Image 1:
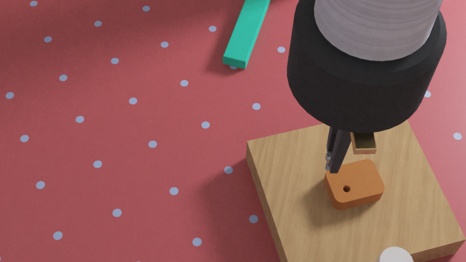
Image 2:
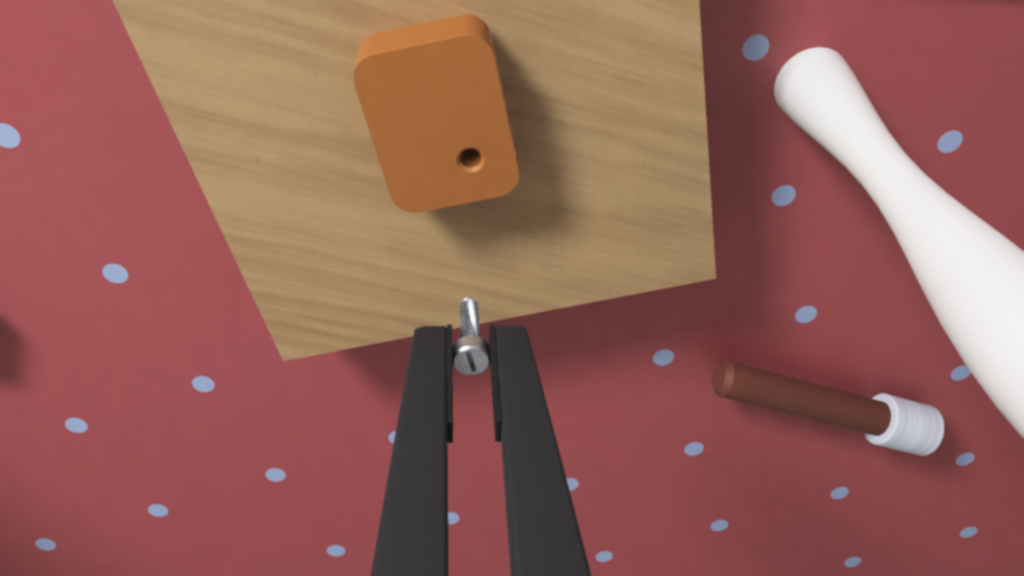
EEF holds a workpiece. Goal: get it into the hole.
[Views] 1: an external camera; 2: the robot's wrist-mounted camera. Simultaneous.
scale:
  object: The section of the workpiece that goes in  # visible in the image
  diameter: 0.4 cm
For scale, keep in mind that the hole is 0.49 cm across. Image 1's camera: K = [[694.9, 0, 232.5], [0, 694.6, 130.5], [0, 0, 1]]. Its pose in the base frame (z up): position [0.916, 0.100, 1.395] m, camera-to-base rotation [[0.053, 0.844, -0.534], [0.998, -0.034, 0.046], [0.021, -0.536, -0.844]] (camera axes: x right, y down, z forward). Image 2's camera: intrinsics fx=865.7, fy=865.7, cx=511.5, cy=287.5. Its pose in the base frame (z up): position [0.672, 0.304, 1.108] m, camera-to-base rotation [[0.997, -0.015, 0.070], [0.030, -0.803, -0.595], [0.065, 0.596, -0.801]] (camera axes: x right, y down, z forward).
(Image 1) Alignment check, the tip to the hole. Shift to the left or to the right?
Right
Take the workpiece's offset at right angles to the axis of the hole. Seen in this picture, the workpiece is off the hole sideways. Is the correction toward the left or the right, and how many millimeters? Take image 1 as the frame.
Toward the right, 17.4 mm
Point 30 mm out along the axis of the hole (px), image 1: (353, 169)
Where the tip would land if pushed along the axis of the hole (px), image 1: (322, 188)
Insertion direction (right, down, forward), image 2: [-0.06, -0.60, 0.80]
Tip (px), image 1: (327, 168)
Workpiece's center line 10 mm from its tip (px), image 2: (470, 334)
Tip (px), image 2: (468, 304)
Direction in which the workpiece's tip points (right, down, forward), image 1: [-0.02, 0.54, 0.84]
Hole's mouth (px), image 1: (346, 188)
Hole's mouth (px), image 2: (470, 159)
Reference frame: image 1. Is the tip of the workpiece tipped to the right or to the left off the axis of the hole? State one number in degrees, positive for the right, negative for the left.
0
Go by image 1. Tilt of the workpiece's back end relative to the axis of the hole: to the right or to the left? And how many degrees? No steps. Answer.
0 degrees
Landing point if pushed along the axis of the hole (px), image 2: (465, 227)
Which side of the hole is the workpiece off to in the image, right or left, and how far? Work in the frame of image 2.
Left, 1.9 mm
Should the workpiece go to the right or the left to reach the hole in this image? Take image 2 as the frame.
The right
